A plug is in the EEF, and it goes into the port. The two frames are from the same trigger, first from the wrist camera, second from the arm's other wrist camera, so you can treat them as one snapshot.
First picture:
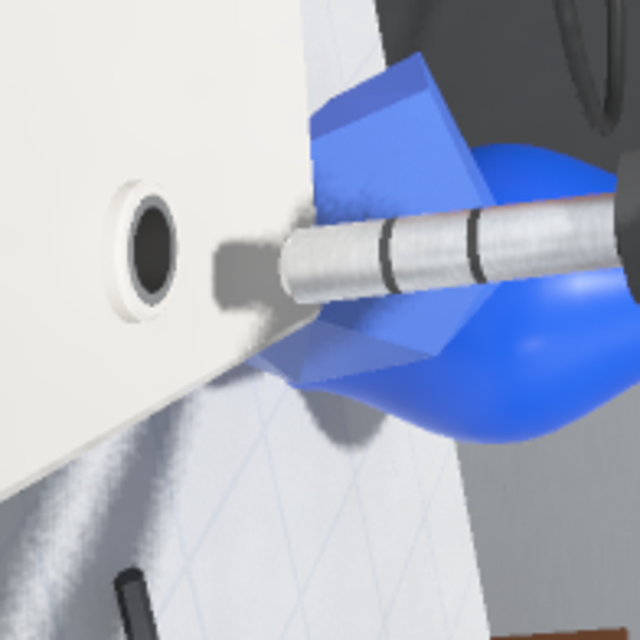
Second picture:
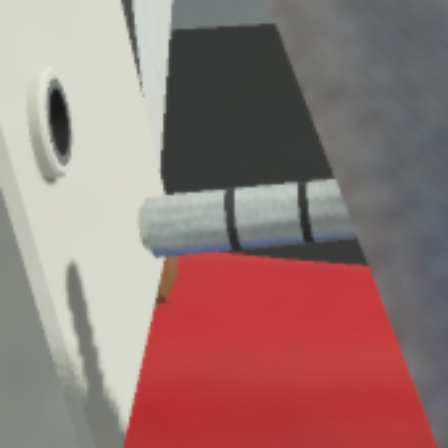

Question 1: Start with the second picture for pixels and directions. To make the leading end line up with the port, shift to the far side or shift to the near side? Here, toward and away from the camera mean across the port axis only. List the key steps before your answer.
The second picture: leading end at [143, 228], port at [59, 122]
The first picture: leading end at [289, 267], port at [152, 249]
Let g be the gap along the axis, d the offset away from the second picture's camera, and s the offset downward in the second picture
s ≈ 11.3 mm
In the second picture it looks 7.1 mm out along the axis: 0.97 g + 0.26 d - 0.01 s = 7.1
In the first picture it looks 2.5 mm across the axis (down is positive): -0.91 d + 0.41 s = 2.5
Solving: g = 6.8 mm, d = 2.3 mm
Answer: near side
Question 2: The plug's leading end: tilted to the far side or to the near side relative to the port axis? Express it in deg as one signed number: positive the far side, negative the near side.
-1
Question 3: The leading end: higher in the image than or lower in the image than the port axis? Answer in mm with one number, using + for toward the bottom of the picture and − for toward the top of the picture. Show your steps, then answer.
Leading end at [143, 228], port at [59, 122]
Gap along the axis ≈ 6.9 mm
Pushed straight in, it lands at [77, 232]
Its miss has a component of 111.6 px toward the bottom of the picture
Scale that way ≈ 9.89 px/mm
Offset = 111.6 / 9.89 = 11.3 mm
Answer: 11.3
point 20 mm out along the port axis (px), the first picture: [398, 228]
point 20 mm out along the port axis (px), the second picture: [256, 109]
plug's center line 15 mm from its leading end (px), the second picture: [287, 214]
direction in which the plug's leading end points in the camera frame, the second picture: [-0.99, 0.10, -0.03]
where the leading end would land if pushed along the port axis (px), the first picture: [211, 274]
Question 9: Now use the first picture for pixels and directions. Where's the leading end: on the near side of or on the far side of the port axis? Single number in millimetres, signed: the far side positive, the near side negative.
11.3
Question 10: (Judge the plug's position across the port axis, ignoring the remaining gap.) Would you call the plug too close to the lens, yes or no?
No
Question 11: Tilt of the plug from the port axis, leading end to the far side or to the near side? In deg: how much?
far side, 1°
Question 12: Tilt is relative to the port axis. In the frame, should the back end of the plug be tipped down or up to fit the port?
down
